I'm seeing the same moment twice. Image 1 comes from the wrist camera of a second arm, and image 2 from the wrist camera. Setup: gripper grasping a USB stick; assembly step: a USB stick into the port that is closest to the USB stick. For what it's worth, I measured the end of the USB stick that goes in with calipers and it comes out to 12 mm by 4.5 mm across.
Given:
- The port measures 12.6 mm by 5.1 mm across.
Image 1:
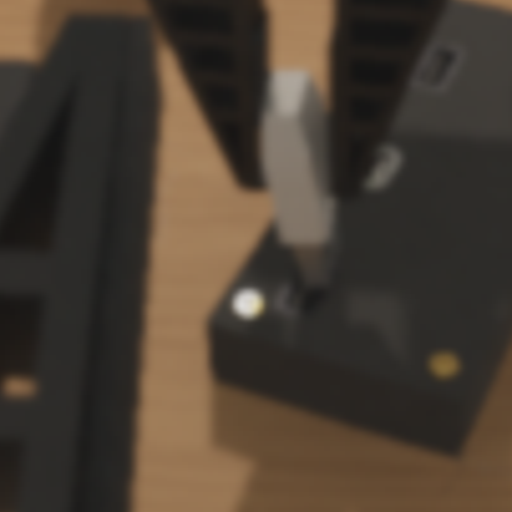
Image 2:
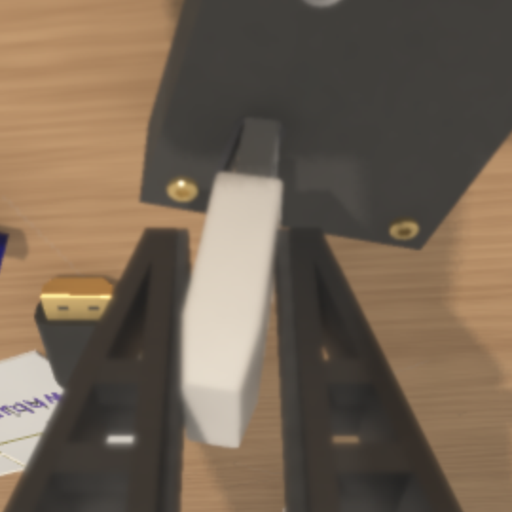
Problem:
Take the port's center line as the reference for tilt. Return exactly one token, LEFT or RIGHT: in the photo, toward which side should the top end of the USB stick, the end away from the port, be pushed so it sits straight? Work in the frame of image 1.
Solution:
RIGHT

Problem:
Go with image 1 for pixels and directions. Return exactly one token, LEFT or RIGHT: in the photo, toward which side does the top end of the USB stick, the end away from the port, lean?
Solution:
LEFT

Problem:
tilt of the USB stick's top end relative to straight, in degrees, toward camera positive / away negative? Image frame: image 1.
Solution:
-4°

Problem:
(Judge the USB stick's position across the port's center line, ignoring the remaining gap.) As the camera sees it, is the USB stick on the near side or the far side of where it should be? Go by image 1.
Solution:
the far side

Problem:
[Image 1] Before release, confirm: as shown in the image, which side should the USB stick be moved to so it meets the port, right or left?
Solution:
Left

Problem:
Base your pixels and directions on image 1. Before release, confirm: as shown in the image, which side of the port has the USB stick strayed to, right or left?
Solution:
Right

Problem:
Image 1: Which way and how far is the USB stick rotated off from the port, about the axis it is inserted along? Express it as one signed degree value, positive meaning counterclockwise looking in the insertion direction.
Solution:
+16°
